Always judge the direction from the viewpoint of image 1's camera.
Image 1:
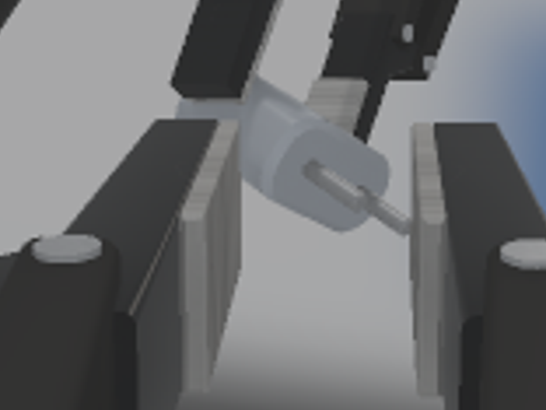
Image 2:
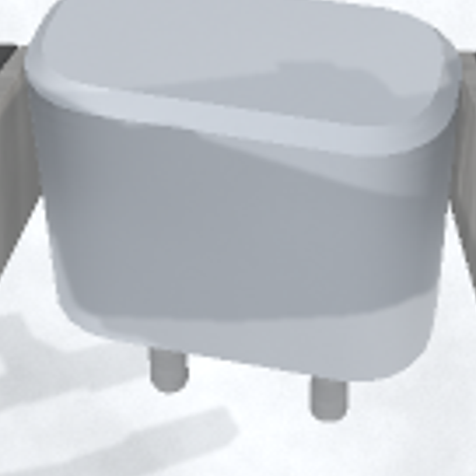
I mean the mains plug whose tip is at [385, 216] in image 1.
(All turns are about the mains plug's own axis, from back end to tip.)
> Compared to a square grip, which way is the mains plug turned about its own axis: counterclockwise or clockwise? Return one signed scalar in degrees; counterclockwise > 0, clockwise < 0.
+12

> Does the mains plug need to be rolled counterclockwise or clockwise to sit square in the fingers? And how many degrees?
12° clockwise
